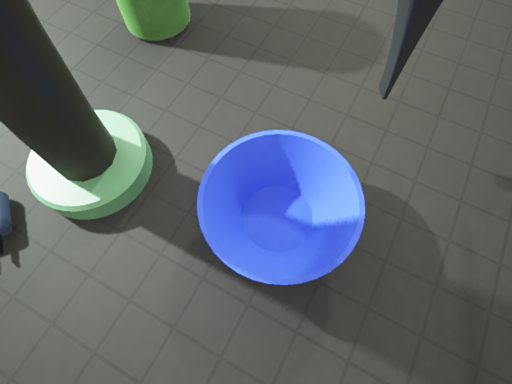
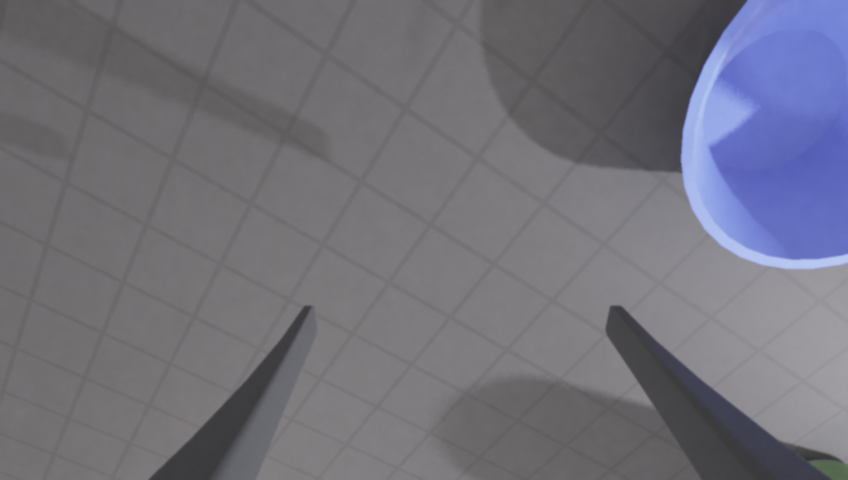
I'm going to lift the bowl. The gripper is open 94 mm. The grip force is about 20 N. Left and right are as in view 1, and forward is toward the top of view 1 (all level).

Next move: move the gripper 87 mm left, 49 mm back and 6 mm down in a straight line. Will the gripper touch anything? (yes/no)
no
